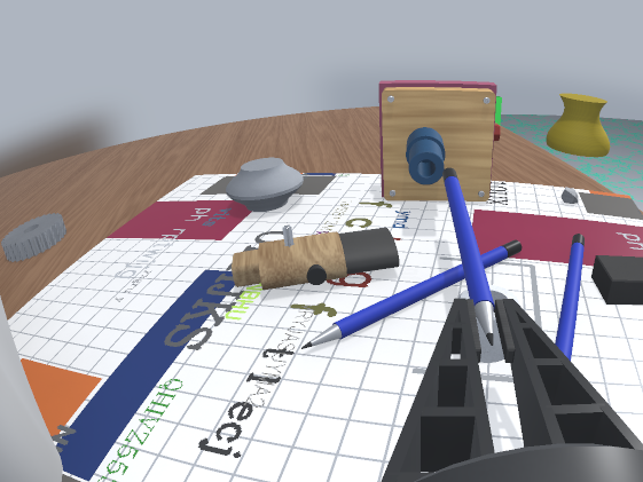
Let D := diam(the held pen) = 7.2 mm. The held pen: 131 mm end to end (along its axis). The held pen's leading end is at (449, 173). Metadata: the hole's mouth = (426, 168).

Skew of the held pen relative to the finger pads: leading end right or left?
left
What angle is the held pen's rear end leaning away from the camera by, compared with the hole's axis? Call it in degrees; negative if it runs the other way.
4
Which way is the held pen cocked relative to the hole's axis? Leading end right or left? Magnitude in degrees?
left, 1°
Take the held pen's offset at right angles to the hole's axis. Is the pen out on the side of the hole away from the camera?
Yes
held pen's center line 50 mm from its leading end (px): (460, 216)
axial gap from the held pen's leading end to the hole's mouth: 5 mm
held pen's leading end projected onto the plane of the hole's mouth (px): (448, 170)
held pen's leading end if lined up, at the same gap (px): (426, 171)
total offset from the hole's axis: 12 mm
